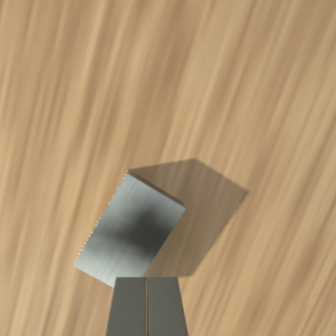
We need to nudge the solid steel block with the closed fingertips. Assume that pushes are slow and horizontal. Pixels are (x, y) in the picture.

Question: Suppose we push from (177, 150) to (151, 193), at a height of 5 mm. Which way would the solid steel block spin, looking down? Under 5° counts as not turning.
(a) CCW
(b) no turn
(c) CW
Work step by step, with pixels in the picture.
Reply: In the picture, it goes mostly down.
The center of mass is at (129, 232).
The push's line passes through the center of mass.
Pushing down, through the center of mass, slides it with almost no turn.
Answer: b
